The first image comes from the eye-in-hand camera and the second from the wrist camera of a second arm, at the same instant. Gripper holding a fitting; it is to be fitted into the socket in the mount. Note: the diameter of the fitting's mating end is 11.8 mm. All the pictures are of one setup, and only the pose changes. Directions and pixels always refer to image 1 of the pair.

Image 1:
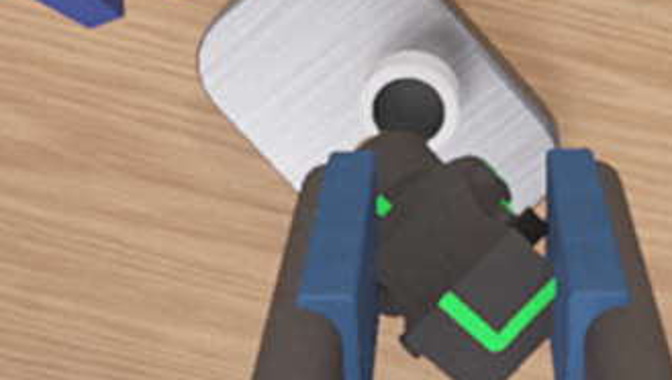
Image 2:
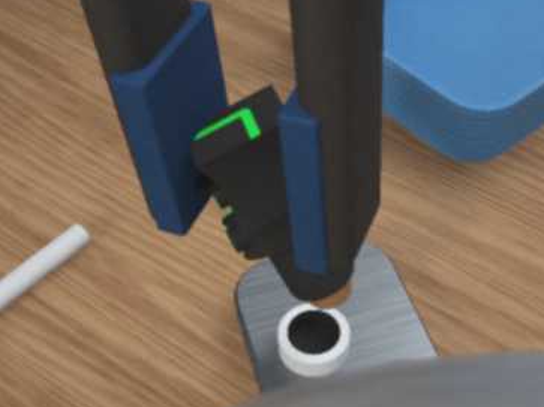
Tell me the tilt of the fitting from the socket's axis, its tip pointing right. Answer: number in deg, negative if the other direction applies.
-24.5

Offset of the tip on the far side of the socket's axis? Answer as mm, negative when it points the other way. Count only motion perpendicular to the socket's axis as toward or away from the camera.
2.8
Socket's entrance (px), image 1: (408, 112)
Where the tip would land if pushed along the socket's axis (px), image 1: (388, 121)

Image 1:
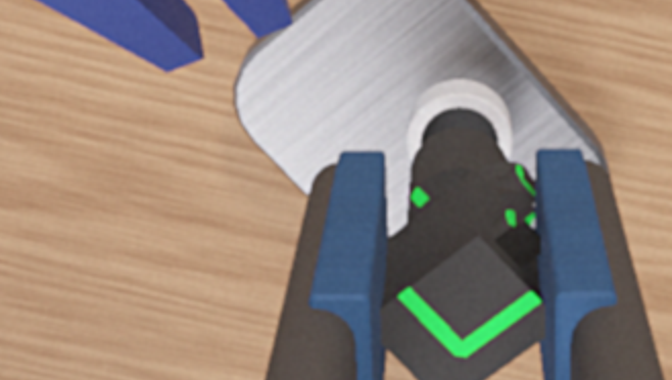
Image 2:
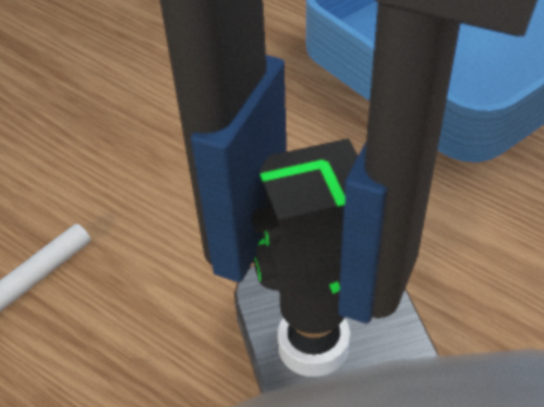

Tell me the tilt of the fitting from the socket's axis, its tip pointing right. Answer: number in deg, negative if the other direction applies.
0.0

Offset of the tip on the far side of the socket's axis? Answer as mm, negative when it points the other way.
0.0
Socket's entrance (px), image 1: (459, 143)
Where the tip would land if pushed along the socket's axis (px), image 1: (459, 143)

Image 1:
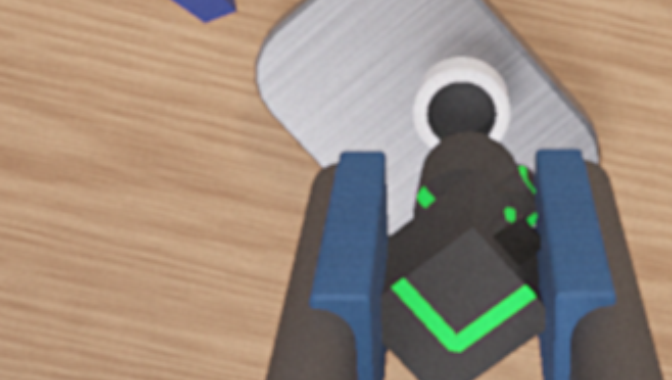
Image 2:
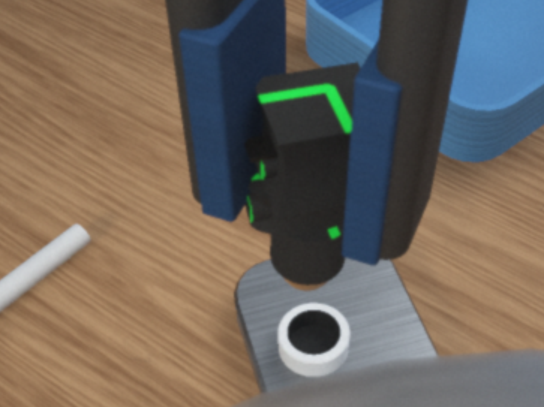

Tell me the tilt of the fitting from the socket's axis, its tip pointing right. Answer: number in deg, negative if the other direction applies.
3.1

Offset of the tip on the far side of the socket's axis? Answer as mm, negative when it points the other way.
-1.0
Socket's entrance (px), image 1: (461, 114)
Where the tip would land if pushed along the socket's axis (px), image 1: (469, 109)

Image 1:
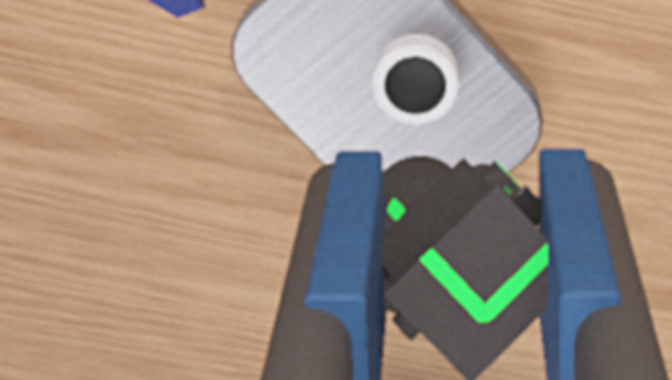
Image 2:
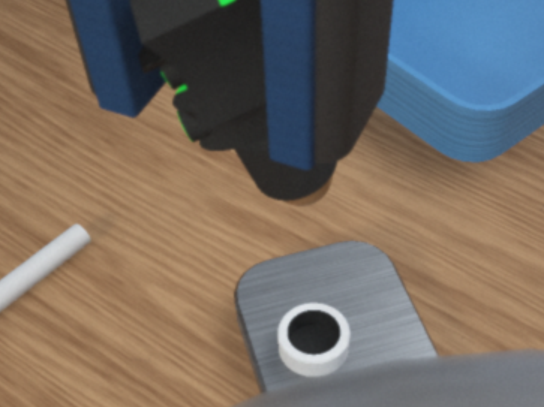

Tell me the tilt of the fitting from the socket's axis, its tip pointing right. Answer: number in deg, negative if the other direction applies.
-11.8

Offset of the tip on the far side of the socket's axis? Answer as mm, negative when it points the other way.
-2.9
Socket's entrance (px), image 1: (415, 85)
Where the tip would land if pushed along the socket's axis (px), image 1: (419, 73)

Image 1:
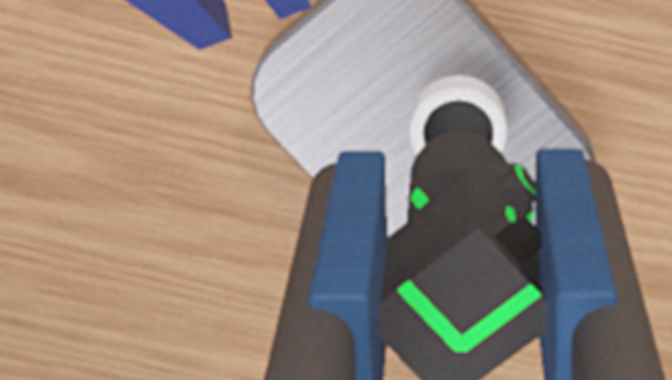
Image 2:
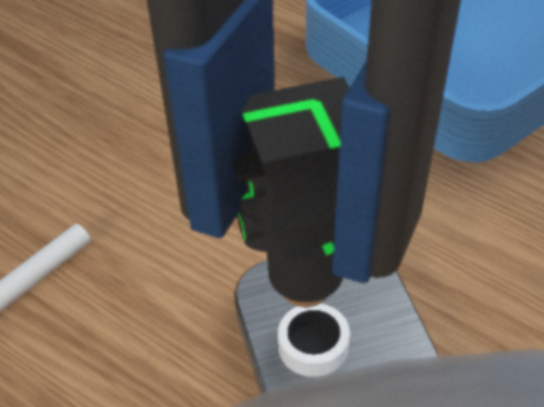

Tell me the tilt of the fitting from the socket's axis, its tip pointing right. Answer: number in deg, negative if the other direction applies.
0.0

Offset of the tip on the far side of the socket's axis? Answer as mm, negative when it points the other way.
-4.6
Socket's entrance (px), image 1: (458, 133)
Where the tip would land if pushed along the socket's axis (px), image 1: (458, 110)
